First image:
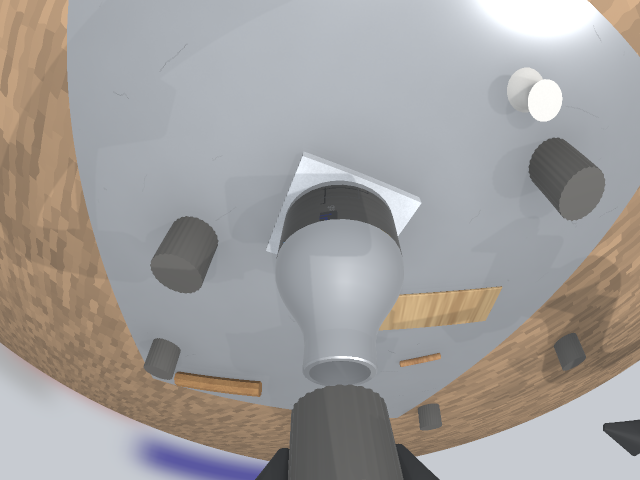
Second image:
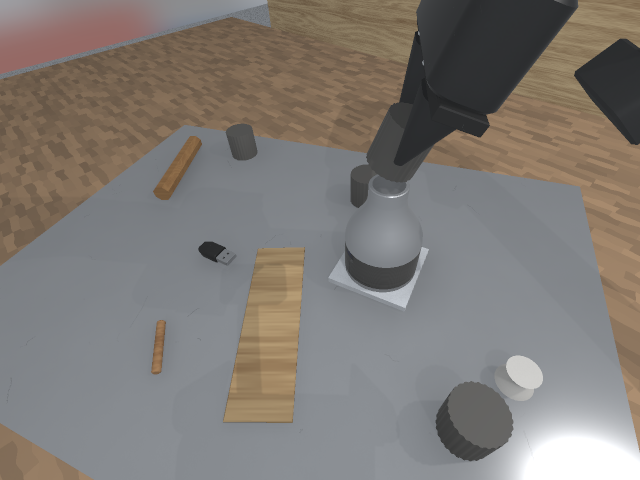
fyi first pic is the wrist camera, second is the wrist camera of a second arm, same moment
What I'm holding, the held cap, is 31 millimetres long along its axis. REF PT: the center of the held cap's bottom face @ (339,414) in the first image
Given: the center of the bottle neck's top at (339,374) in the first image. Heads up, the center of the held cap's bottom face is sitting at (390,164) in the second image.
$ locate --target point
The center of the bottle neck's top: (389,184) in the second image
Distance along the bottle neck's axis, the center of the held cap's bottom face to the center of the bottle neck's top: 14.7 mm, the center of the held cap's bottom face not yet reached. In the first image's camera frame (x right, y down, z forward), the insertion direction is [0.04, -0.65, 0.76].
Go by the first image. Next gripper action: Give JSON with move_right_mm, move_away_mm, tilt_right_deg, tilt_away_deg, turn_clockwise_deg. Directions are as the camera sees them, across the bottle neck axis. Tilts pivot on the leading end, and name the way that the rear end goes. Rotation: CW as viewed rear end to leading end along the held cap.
{"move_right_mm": 0.1, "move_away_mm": -0.9, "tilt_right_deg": -4, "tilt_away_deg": 20, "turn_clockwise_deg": 0}
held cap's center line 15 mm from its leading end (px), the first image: (342,453)
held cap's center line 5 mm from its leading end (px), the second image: (393,157)
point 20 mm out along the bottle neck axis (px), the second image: (392,156)
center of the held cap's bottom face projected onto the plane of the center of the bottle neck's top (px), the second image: (387,183)
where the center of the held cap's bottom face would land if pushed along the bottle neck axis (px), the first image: (339,375)
